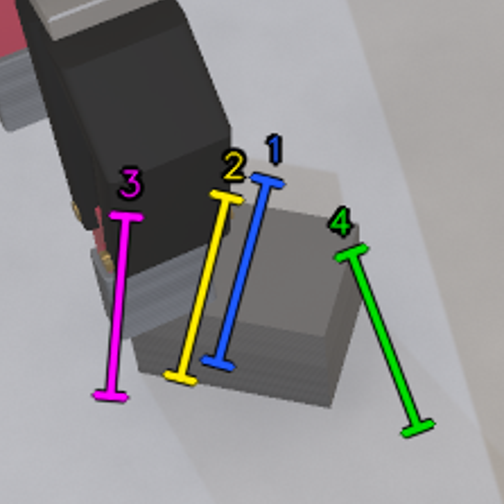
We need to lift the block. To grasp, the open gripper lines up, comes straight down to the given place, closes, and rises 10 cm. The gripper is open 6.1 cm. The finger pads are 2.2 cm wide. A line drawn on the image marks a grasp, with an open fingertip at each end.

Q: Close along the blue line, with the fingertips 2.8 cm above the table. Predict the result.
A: It's held firmly, and lifts cleanly.
